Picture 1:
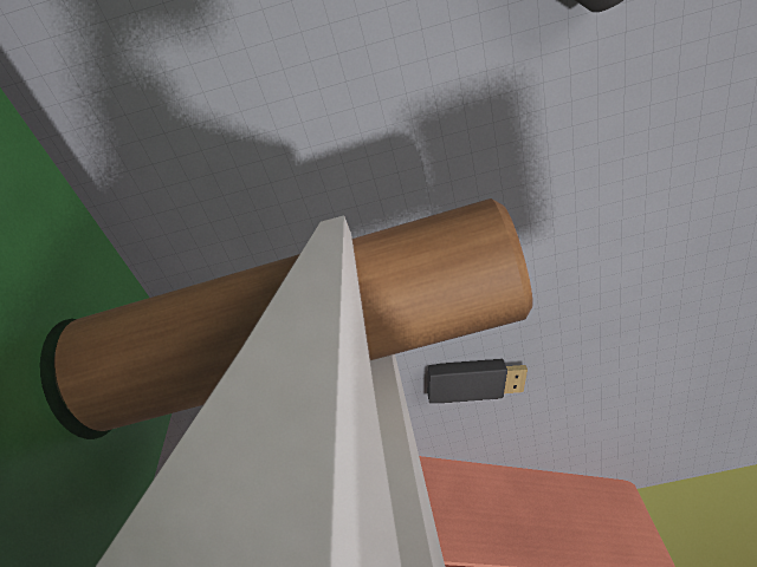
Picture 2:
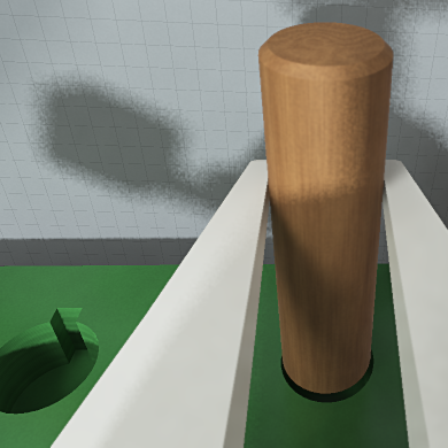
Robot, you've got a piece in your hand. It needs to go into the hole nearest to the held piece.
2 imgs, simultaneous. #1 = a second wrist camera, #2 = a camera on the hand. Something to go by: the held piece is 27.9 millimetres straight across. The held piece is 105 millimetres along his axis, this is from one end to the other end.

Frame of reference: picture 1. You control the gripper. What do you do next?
It's lined up and straight, so slide it straight in.
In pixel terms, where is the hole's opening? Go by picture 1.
(86, 377)
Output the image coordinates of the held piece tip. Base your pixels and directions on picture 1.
(89, 375)
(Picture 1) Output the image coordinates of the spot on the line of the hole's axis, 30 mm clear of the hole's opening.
(199, 346)
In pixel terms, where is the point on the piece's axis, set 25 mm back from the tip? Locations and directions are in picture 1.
(184, 349)
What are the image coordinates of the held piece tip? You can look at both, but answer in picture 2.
(326, 357)
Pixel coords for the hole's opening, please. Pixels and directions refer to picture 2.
(327, 359)
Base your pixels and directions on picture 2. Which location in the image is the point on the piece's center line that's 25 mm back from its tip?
(326, 304)
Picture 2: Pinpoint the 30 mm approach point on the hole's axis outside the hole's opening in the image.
(327, 295)
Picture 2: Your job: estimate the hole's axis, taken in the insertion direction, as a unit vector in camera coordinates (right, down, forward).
[-0.02, 0.82, 0.58]
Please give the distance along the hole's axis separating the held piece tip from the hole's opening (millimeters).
1
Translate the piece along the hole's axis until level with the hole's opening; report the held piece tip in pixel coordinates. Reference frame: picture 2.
(326, 359)
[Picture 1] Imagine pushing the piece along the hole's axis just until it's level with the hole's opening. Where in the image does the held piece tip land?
(85, 376)
